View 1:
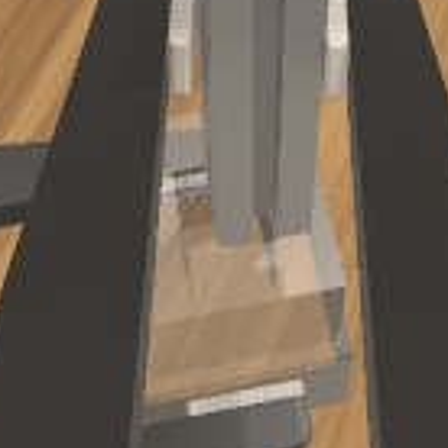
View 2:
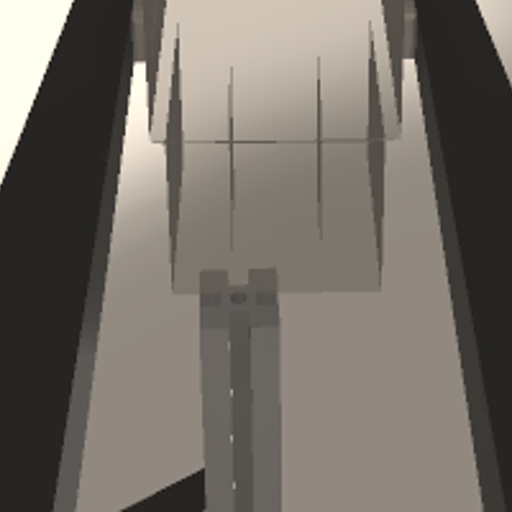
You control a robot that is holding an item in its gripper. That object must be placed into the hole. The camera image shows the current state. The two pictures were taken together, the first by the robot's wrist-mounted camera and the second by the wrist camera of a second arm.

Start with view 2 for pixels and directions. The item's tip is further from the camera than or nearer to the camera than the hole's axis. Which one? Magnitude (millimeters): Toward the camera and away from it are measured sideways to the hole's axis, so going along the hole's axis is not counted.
2.9 mm further
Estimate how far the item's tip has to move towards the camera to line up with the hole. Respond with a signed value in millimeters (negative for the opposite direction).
2.9
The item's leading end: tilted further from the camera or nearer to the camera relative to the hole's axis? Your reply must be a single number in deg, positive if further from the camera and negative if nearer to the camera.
0
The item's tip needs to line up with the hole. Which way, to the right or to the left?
right
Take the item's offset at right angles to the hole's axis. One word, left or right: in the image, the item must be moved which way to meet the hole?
right
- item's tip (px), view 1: [256, 195]
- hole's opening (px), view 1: [223, 205]
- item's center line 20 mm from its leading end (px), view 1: [257, 123]
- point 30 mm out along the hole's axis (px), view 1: [220, 102]
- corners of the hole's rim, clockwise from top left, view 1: [172, 171], [257, 155], [276, 240], [188, 257]
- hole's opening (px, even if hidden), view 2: [276, 220]
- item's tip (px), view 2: [238, 297]
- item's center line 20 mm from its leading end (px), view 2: [241, 415]
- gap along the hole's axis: 14.6 mm
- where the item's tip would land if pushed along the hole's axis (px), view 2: [236, 205]
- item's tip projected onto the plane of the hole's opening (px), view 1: [256, 240]
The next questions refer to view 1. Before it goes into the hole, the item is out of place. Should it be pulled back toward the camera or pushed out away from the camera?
Pushed out
